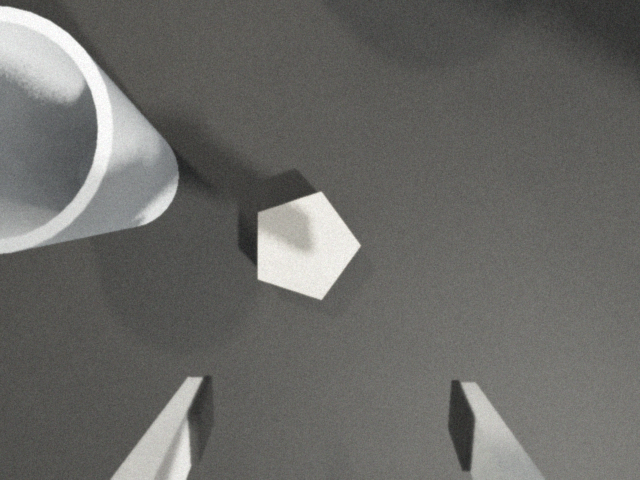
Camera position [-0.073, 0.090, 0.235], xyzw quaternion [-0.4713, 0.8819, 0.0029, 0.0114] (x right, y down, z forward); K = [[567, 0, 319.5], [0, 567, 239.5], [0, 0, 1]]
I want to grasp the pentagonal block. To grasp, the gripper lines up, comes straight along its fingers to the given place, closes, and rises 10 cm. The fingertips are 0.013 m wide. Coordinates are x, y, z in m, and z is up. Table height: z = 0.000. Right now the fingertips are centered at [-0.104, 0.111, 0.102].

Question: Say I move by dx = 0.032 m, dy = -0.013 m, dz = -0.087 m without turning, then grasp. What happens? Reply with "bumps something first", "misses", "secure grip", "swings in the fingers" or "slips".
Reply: secure grip

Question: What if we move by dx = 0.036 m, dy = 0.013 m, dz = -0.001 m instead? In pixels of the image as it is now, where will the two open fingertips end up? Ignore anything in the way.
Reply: [86, 302] and [318, 306]

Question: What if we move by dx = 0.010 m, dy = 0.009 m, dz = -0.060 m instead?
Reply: [212, 341] and [374, 344]
